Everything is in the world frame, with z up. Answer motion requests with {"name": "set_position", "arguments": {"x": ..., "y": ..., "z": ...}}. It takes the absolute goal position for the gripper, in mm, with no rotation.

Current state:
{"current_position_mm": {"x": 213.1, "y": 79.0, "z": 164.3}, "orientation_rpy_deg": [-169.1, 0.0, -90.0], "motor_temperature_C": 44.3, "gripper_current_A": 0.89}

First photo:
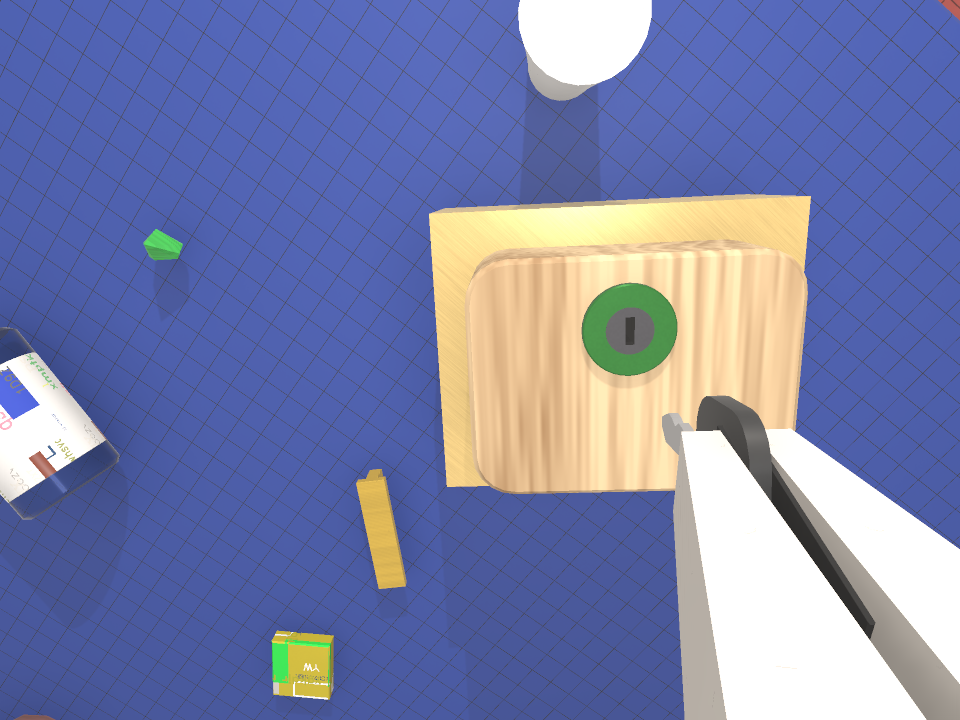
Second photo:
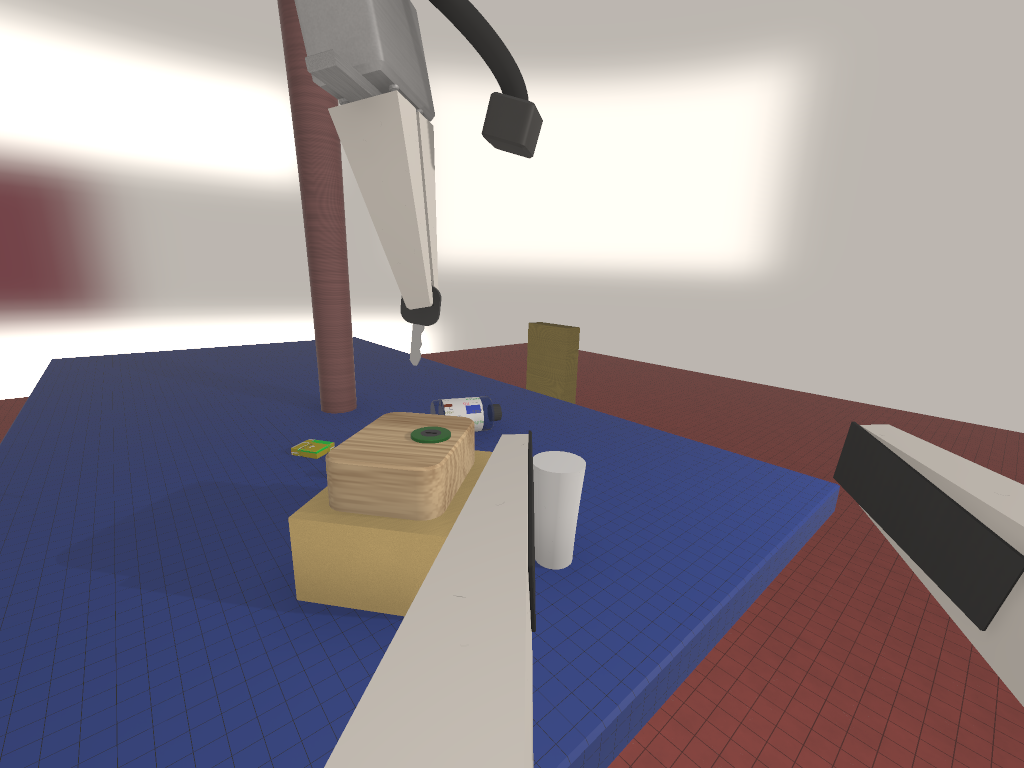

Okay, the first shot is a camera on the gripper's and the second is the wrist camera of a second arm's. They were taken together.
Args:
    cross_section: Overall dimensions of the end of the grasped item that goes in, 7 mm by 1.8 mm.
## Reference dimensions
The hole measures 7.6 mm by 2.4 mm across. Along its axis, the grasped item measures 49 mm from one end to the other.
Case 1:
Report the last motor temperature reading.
44.3 C
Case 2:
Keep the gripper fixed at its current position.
{"name": "set_position", "arguments": {"x": 213.1, "y": 79.0, "z": 164.3}}
